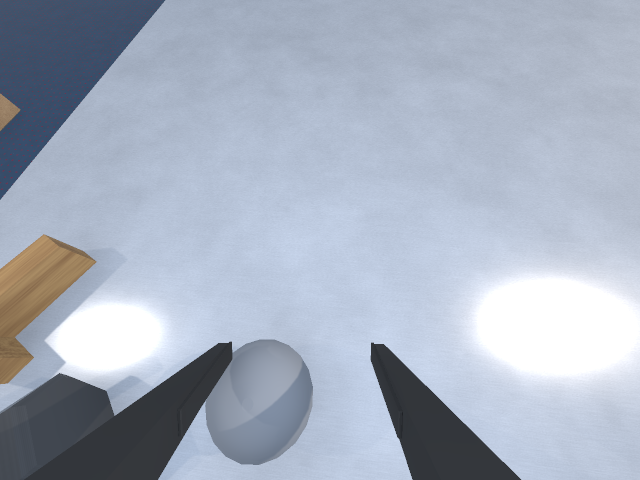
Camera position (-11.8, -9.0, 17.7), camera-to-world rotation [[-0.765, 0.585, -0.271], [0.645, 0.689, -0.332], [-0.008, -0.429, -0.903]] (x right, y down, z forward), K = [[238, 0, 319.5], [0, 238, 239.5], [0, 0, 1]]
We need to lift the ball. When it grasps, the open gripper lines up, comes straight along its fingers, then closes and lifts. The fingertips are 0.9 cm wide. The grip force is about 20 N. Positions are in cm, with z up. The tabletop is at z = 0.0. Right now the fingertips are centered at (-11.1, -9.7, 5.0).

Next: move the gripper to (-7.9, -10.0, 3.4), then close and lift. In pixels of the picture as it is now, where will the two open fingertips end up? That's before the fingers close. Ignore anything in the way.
(185, 391) and (316, 392)

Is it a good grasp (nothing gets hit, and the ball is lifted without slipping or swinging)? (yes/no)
yes
